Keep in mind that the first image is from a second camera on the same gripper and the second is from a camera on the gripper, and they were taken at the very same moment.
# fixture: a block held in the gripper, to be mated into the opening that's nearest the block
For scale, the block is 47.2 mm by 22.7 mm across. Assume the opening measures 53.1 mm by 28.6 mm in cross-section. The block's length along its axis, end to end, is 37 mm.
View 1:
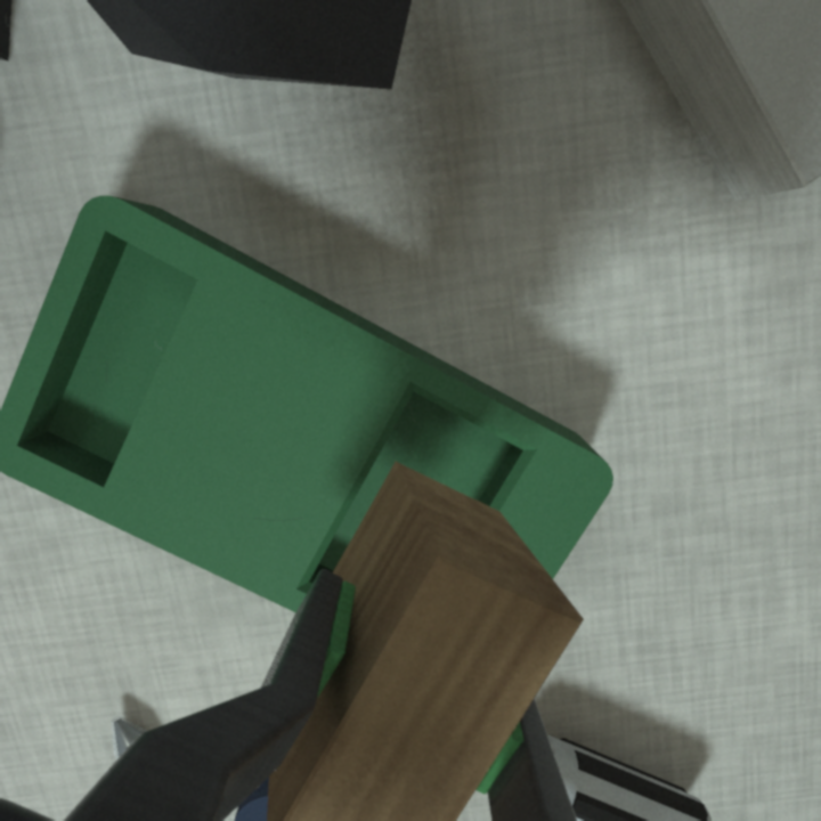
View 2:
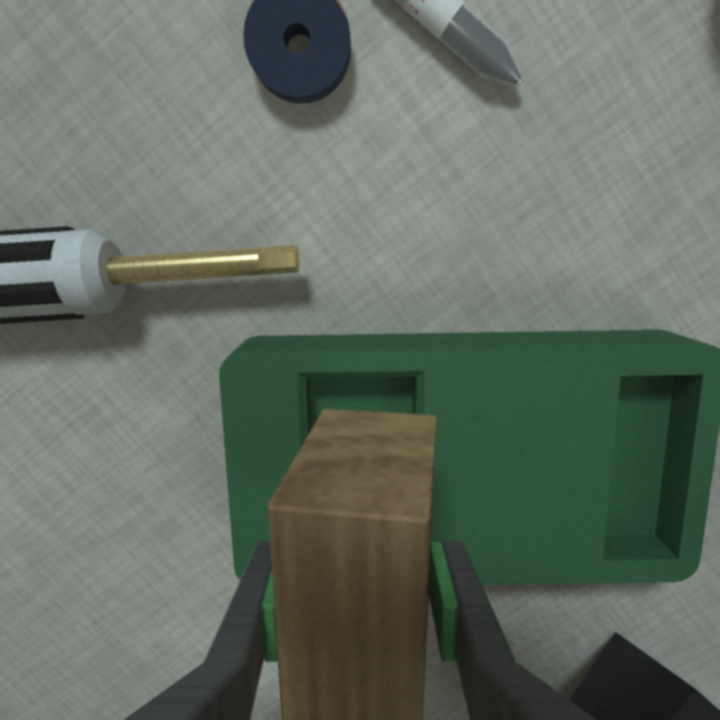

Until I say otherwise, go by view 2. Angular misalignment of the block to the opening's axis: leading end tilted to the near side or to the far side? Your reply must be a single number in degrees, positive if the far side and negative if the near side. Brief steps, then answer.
Leading end at (378, 513)
30 mm back along its center line: (355, 616)
If it were straight, that would be at (385, 607)
The difference has a component of 10.2 px to the far side
At about 5.37 px/mm, that's 10.2 / 5.37 = 1.9 mm
Its rear end leans asin(1.9 / 30) = 4° that way, so its leading end points to the near side
Answer: -4
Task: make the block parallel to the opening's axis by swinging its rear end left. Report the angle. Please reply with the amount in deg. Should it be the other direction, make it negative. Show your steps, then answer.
Leading end at (378, 513)
30 mm back along its center line: (355, 616)
If it were straight, that would be at (385, 607)
The difference has a component of 30.0 px left
At about 6.2 px/mm, that's 30.0 / 6.2 = 4.8 mm
Its rear end leans asin(4.8 / 30) = 9° that way, so its leading end points right
Answer: -9
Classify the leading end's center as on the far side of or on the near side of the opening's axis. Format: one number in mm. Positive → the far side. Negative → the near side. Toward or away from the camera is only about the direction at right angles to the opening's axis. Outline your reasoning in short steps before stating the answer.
View 2: leading end at (378, 513), opening at (362, 475)
View 1: leading end at (387, 592), opening at (413, 521)
Let g be the gap along the axis, d the offset away from view 2's camera, and s the offset to the right in view 2
s ≈ 3.5 mm
In view 2 it looks 7.9 mm out along the axis: 0.43 g + 0.9 d - 0.02 s = 7.9
In view 1 it looks 13.2 mm out along the axis: 0.4 g - 0.81 d - 0.43 s = 13.2
Solving: g = 27.8 mm, d = -4.4 mm
Answer: -4.4
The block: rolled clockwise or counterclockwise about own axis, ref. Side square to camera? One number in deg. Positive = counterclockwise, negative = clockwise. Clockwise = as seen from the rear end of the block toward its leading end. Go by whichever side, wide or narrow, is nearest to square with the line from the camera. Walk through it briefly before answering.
Across its leading end, its midline runs from (329, 509) to (429, 517)
Square to the camera, that would run from (329, 501) to (428, 525)
So it's rolled about 11° counterclockwise
Answer: 11
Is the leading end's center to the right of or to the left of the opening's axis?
Right
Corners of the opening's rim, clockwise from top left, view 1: (413, 393), (525, 452), (413, 636), (307, 585)
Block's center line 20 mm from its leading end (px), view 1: (404, 658)
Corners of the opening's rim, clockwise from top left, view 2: (305, 380), (417, 378), (415, 563), (312, 564)
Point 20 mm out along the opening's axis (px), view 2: (363, 513)
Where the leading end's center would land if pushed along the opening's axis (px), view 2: (375, 459)
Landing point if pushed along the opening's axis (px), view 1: (391, 530)
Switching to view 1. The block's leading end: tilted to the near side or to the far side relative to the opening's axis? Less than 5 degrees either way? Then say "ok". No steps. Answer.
ok
